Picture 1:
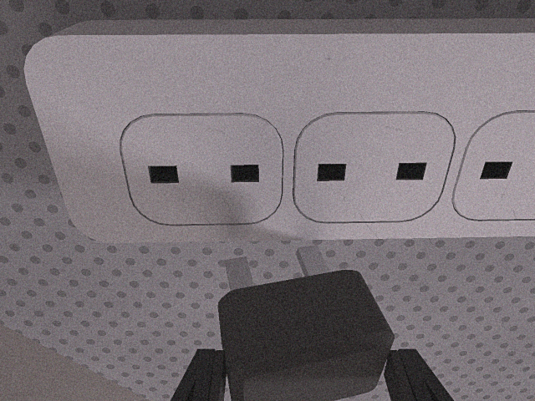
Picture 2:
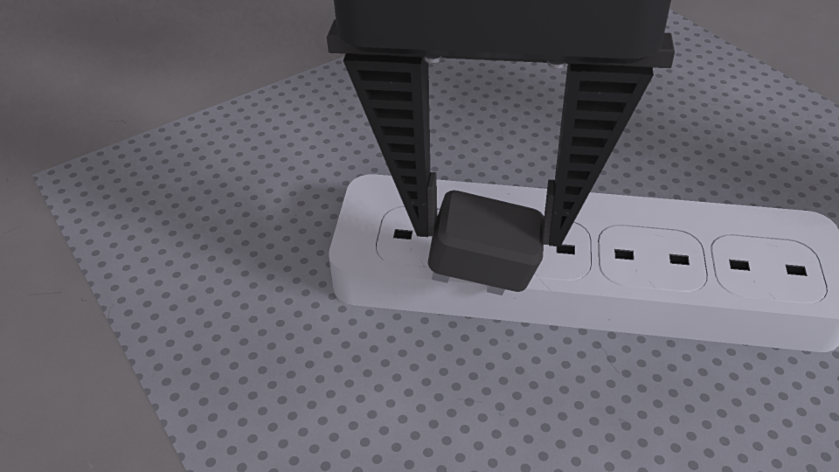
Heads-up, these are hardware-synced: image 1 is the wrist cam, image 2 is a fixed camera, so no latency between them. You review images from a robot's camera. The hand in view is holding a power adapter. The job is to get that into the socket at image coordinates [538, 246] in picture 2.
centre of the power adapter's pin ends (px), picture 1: (271, 255)
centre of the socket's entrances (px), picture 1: (371, 171)
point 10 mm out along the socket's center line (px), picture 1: (381, 190)
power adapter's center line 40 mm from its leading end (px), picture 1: (314, 381)
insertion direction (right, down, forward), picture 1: [-0.03, -0.54, 0.84]
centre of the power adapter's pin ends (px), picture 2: (467, 284)
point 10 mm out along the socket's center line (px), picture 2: (541, 229)
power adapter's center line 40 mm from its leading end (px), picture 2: (493, 224)
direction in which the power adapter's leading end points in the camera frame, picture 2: [-0.18, 0.57, 0.80]
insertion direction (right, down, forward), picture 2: [0.01, 0.69, 0.72]
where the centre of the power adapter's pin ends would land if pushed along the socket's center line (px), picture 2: (466, 289)
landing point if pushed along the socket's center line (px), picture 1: (271, 248)
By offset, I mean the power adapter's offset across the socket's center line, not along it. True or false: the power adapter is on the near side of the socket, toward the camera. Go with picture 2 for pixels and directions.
True
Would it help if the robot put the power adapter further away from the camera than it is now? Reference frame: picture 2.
Yes
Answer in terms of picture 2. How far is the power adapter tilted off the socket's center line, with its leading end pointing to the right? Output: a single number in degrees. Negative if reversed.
-12
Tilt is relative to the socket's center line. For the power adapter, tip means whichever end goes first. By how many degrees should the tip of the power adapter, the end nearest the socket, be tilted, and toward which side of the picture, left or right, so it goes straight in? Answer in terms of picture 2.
12° to the right
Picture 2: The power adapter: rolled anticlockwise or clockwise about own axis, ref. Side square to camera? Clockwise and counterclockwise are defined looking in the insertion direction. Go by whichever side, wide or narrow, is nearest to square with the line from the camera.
anticlockwise
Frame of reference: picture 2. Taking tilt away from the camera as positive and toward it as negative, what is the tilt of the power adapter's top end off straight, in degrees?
-6°
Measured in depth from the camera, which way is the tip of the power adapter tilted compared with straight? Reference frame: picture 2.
Away from the camera
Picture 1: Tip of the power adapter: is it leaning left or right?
Left.
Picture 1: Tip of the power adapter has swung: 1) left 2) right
1
